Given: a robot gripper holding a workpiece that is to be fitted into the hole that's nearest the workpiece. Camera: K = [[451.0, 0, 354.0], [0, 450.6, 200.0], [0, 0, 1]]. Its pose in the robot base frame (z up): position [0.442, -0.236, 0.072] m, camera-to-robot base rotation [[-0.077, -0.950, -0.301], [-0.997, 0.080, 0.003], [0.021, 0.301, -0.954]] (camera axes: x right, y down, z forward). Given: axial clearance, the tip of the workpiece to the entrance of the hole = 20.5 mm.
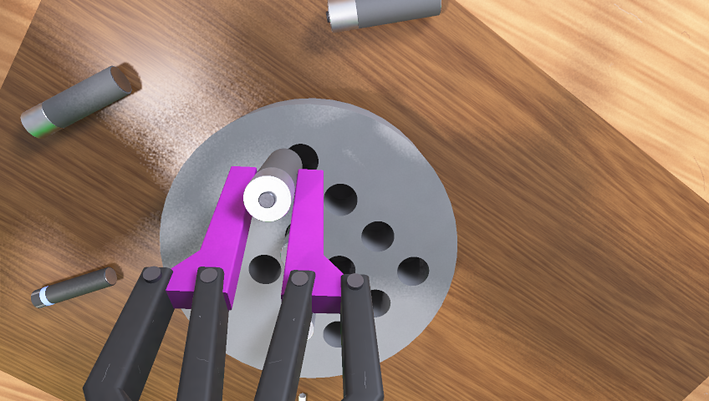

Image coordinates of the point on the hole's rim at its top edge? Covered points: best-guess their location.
(300, 143)

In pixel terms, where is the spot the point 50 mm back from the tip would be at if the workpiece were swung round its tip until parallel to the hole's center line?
(263, 203)

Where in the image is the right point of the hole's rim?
(318, 161)

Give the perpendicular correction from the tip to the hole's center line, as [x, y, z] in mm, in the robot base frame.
[-3.0, -4.4, 0.0]

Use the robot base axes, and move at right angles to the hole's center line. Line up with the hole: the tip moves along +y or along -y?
-y

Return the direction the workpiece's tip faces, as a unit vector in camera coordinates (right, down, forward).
[-0.05, -0.27, 0.96]

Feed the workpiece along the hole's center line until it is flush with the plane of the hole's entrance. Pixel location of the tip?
(290, 155)

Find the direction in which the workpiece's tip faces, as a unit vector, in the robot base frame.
[-0.03, 0.03, -1.00]

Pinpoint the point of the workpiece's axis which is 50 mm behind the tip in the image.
(267, 199)

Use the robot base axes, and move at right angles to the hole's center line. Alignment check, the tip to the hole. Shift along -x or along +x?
-x

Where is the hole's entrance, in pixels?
(301, 161)

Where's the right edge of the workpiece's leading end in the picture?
(302, 165)

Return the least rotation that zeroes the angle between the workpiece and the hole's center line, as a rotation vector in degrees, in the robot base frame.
[-2, -1, 0]

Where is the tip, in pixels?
(284, 165)

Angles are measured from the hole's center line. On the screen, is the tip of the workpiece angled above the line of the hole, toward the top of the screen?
No

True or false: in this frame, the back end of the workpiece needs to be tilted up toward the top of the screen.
False

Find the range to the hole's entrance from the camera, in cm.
20.4 cm

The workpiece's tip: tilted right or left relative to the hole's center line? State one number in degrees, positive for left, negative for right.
1

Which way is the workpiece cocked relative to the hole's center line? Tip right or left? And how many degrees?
left, 1°

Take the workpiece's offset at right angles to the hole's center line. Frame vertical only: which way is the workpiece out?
Toward the top

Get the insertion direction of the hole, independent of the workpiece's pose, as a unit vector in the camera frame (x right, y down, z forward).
[-0.02, -0.30, 0.95]
